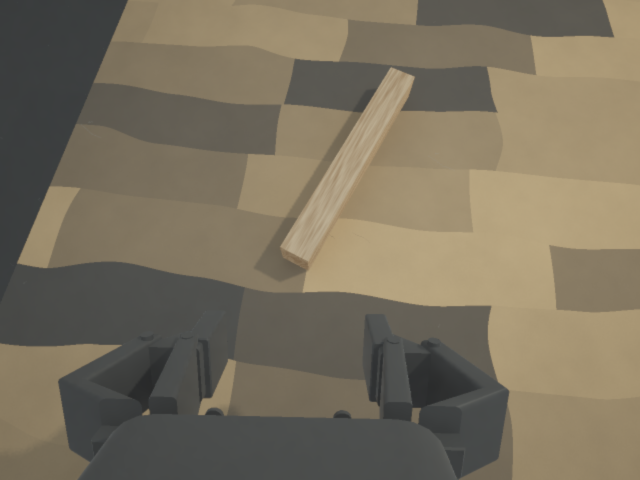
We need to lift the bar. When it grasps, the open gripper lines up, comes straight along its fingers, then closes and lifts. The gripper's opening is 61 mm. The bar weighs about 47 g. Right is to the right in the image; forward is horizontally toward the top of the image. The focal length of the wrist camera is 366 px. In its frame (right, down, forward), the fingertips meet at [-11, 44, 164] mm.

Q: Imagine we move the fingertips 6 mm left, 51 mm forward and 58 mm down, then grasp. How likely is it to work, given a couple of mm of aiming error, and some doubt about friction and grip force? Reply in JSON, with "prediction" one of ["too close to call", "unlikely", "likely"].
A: {"prediction": "unlikely"}

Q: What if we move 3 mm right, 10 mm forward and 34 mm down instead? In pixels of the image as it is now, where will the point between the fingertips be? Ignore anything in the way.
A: [305, 325]

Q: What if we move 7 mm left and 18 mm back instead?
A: [279, 381]

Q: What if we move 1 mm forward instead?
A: [295, 336]

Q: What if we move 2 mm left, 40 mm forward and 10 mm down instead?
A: [293, 260]

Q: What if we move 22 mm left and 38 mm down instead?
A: [258, 346]

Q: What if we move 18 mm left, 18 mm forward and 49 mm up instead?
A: [236, 269]

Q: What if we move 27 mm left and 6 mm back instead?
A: [234, 353]

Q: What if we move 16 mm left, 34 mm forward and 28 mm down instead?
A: [271, 281]
